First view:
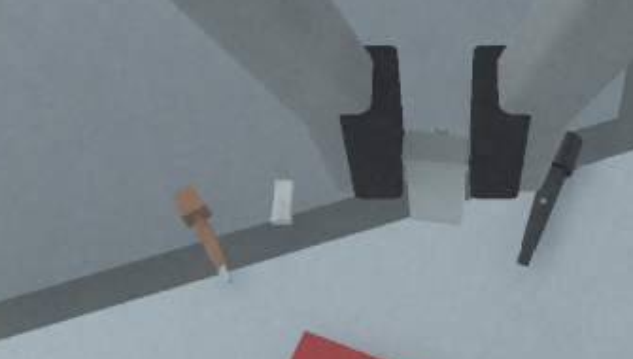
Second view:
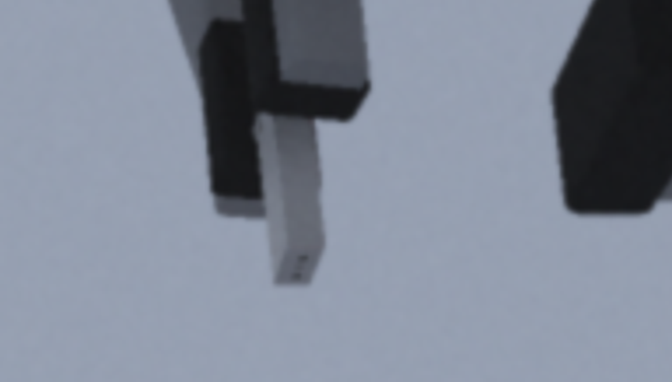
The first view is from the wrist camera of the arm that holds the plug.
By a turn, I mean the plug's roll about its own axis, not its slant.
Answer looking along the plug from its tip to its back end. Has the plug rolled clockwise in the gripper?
no
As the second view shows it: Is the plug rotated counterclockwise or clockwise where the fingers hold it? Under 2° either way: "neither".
counterclockwise
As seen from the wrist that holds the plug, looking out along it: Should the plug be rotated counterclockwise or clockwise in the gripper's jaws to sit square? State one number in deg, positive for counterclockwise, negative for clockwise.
7
